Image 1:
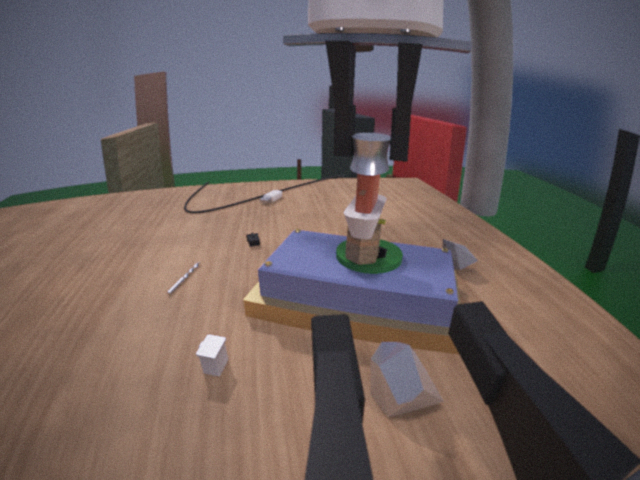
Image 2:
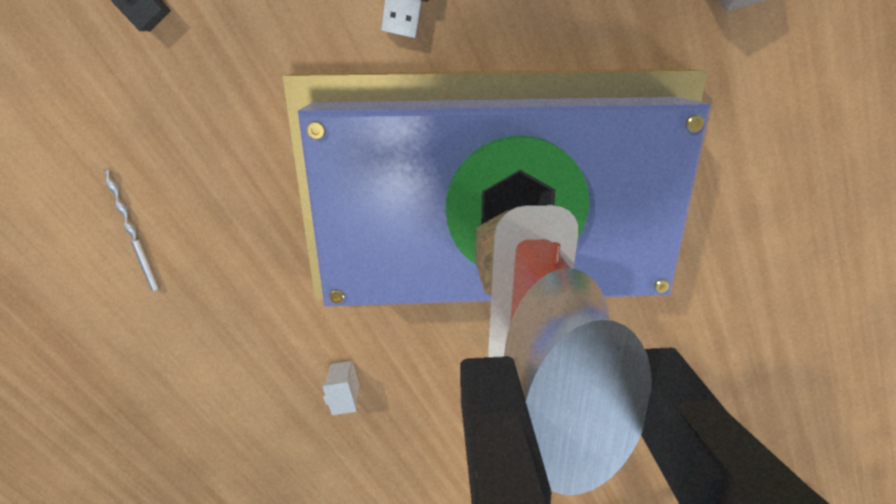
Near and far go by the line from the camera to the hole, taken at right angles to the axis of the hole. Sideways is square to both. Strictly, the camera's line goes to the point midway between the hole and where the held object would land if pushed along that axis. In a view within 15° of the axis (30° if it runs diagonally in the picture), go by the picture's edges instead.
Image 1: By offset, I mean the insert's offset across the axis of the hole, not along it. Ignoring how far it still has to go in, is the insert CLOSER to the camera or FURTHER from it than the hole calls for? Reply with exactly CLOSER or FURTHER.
CLOSER

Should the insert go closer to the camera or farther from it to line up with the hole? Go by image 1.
Farther

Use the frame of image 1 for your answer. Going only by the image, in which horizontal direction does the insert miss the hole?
Leftward

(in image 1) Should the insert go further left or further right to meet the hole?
right

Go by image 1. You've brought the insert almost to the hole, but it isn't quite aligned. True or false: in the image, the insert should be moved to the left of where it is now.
False
